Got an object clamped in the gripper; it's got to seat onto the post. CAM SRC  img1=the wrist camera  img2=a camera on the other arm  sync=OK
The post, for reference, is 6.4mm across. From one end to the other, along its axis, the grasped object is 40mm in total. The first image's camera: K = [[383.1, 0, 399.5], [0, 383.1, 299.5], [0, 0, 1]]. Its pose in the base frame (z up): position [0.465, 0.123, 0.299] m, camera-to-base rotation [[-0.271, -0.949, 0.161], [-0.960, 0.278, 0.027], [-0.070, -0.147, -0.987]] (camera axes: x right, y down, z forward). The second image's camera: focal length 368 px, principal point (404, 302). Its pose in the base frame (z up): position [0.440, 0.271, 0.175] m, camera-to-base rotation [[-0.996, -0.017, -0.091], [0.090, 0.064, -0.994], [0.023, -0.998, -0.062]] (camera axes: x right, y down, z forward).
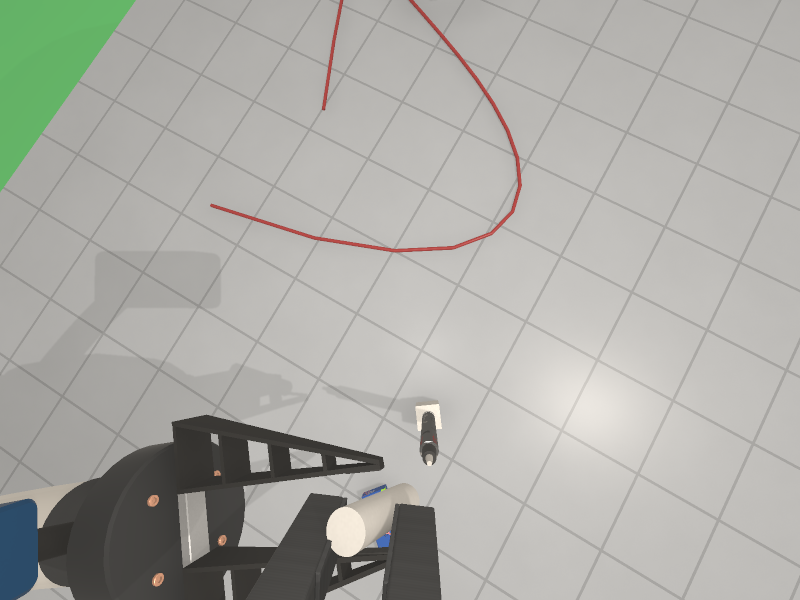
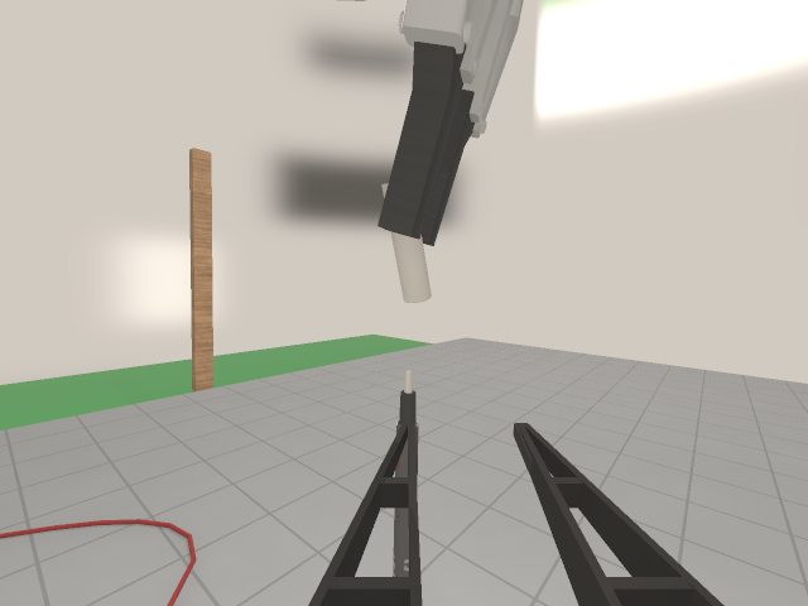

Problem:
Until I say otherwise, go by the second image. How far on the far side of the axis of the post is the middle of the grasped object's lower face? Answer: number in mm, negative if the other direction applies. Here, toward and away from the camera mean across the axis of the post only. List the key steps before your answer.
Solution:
The second image: leading end at (417, 298), post at (408, 371)
The first image: leading end at (404, 500), post at (429, 463)
Let g be the gap along the axis, d the offset away from the second image's camera, and s the offset to the right in the second image
s ≈ 2.6 mm
In the second image it looks 25.3 mm out along the axis: 0.97 g + 0.24 d = 25.3
In the first image it looks -8.1 mm across the axis (right is positive): 0.99 d + 0.15 s = -8.1
Solving: g = 28.2 mm, d = -8.6 mm
Answer: -8.6
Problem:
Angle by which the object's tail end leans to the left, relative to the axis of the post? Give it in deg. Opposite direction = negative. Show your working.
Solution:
Leading end at (417, 298)
20 mm back along its center line: (407, 242)
If it were straight, that would be at (419, 241)
The difference has a component of 11.3 px to the left
At about 2.93 px/mm, that's 11.3 / 2.93 = 3.9 mm
Its tail end leans asin(3.9 / 20) = 11° that way, so its leading end points to the right
Answer: 11
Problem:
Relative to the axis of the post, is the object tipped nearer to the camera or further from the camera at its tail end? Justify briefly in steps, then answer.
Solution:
If it were straight, the object would be seen about 87° from end-on
It's seen about 72° from end-on
Its tail end leans 87 - 72 = 15° nearer to the camera, so its leading end points further from the camera
Answer: nearer
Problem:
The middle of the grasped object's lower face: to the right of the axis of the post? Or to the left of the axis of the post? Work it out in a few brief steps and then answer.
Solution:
Leading end at (417, 298), post at (408, 371)
Gap along the axis ≈ 28.2 mm
Pushed straight on, it lands at (415, 377)
Its miss has a component of 7.1 px to the right
Scale that way ≈ 2.72 px/mm
Offset = 7.1 / 2.72 = 2.6 mm
Answer: right
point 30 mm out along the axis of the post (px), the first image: (430, 489)
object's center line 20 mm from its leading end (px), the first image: (380, 513)
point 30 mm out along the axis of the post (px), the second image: (410, 292)
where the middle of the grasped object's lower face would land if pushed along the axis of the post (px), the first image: (409, 473)
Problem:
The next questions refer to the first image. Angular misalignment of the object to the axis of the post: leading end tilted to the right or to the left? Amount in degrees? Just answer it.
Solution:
17° right
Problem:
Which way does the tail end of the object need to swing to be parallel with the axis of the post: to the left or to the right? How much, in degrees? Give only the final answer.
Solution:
17° right
